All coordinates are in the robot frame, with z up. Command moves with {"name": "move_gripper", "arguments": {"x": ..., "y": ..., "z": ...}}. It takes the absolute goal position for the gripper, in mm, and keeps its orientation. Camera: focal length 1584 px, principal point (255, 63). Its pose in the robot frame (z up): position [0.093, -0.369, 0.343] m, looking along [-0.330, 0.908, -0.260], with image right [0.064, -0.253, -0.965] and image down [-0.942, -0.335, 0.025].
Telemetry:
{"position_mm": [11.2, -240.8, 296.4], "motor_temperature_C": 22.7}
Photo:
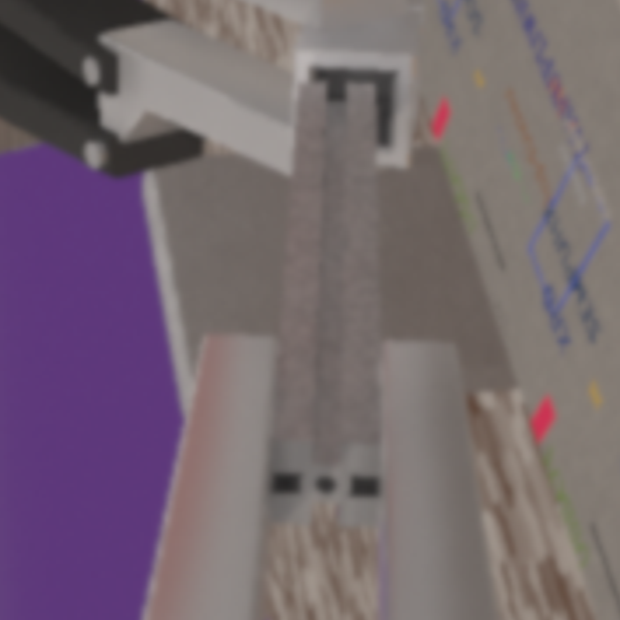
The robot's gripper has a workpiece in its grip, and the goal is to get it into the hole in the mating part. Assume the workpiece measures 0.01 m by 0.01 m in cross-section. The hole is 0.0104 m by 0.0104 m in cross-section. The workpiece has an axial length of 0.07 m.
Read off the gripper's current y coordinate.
-240.8
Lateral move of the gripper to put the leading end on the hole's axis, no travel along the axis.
{"name": "move_gripper", "arguments": {"x": 11.7, "y": -241.6, "z": 294.6}}
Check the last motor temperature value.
22.7 C
